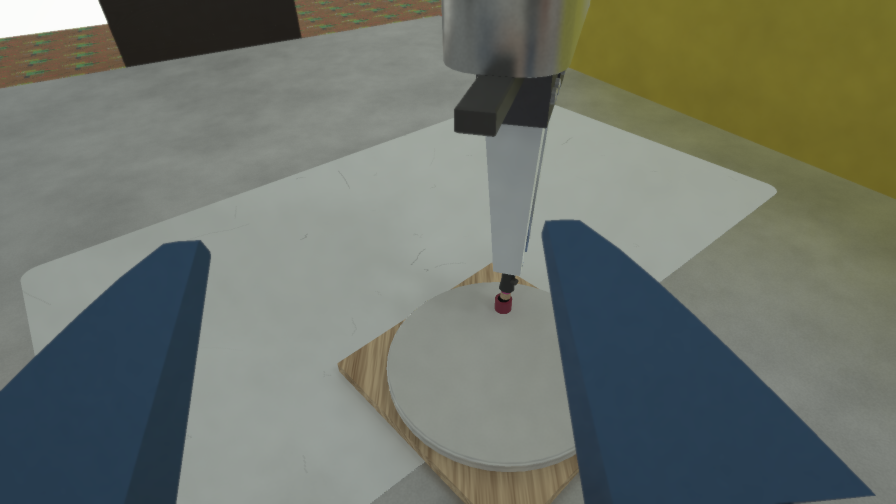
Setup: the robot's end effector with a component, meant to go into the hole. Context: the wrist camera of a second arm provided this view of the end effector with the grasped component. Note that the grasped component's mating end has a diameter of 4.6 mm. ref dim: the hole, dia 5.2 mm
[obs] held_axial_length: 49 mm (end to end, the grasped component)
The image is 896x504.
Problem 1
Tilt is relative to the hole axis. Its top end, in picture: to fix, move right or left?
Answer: left
